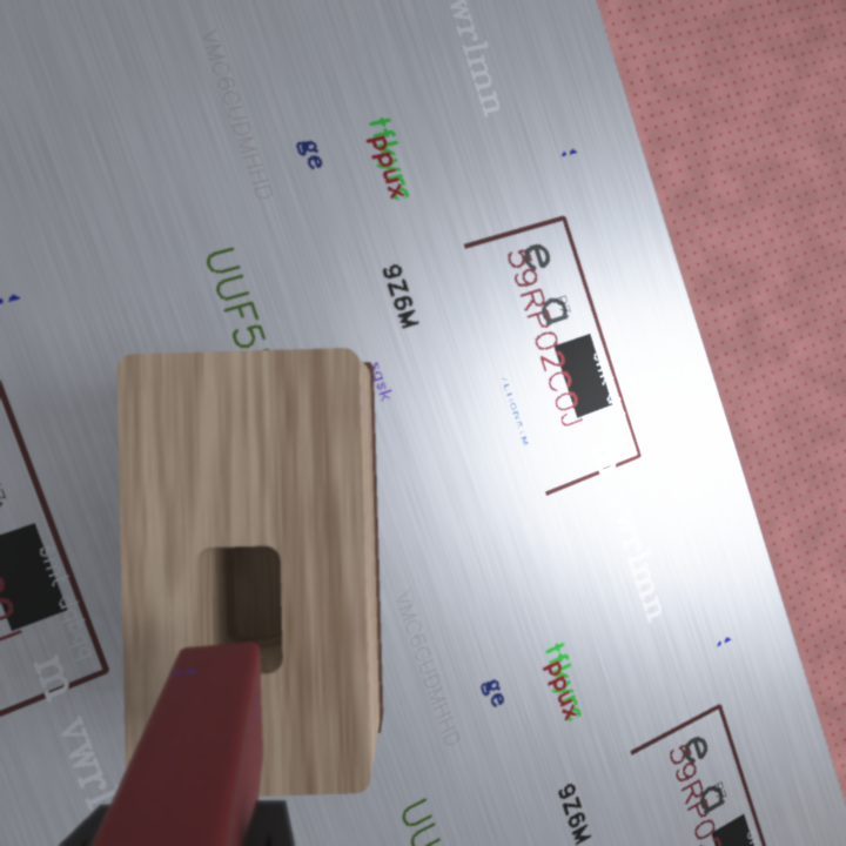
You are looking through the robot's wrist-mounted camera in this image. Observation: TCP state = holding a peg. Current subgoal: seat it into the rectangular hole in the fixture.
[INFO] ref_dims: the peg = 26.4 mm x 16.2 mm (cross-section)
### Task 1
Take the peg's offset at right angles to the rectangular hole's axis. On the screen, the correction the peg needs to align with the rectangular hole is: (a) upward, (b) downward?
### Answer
(a) upward
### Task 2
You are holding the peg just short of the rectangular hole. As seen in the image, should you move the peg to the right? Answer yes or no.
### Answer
No
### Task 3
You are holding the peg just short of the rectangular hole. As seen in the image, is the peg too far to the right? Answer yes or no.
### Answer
Yes
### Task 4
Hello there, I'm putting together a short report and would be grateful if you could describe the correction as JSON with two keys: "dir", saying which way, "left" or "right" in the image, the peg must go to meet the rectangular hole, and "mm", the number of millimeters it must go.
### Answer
{"dir": "left", "mm": 2}
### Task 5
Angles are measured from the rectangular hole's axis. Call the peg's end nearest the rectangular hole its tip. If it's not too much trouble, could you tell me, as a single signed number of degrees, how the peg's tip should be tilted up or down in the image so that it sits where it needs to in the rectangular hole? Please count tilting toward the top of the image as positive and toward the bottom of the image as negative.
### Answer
-6°
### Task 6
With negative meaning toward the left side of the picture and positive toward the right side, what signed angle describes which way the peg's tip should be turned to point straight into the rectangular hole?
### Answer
+10°
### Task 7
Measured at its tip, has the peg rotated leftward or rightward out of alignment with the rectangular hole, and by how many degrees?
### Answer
Leftward, 10°
